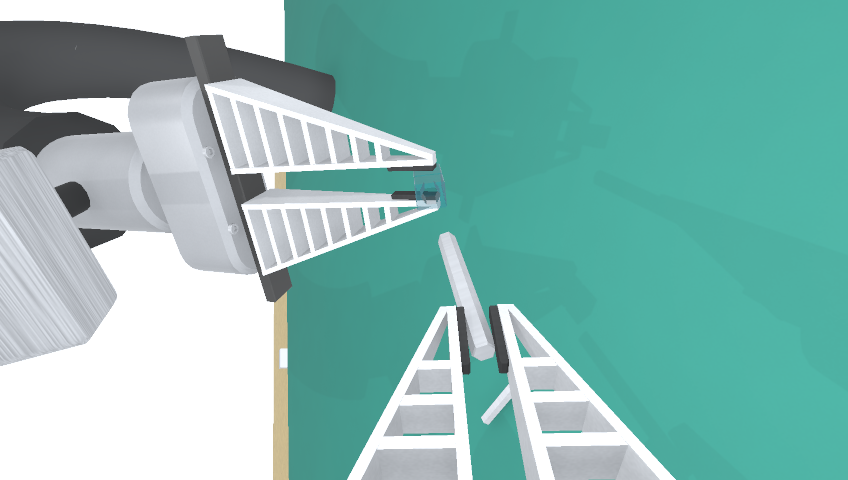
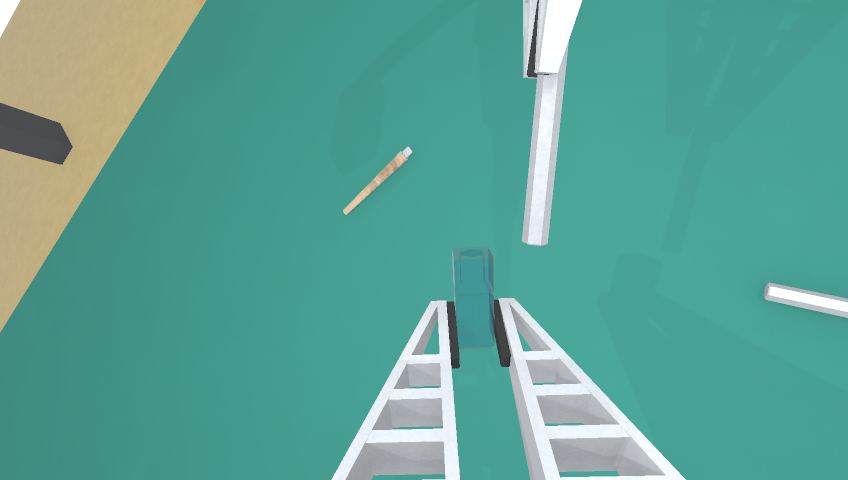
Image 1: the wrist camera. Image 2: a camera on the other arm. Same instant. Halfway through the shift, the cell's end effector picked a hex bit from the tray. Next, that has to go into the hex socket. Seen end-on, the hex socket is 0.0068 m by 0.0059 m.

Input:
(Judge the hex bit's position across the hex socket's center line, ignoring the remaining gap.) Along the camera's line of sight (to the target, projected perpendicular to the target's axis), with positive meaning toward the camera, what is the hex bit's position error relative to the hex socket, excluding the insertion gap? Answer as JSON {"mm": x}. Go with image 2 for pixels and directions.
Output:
{"mm": -6.6}
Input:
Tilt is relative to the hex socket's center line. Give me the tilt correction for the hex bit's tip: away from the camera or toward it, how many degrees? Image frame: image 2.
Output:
Away from the camera, 5.2°
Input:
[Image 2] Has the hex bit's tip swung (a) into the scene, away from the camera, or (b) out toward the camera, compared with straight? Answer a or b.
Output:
b
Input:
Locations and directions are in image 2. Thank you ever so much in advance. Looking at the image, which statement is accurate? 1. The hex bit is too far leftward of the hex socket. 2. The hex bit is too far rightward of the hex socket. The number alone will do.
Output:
2
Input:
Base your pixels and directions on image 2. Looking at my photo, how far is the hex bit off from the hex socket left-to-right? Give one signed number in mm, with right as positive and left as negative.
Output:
+15.4 mm
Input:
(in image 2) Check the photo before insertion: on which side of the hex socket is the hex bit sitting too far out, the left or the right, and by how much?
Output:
The right, 15.4 mm
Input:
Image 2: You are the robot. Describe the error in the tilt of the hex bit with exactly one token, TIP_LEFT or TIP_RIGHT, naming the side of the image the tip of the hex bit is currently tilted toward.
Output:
TIP_LEFT
